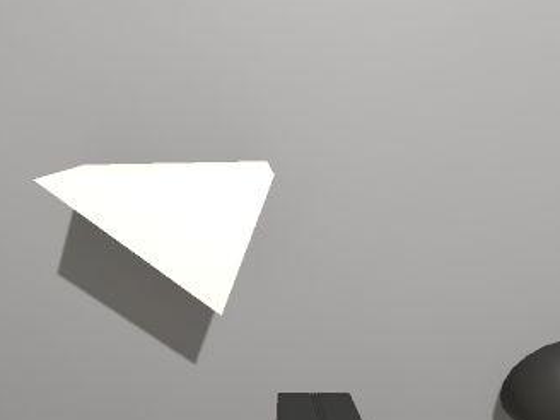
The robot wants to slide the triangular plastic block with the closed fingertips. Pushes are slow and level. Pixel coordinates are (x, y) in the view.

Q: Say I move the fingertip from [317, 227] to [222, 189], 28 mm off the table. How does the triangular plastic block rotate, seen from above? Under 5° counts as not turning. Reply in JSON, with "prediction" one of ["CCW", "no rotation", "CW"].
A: {"prediction": "CCW"}
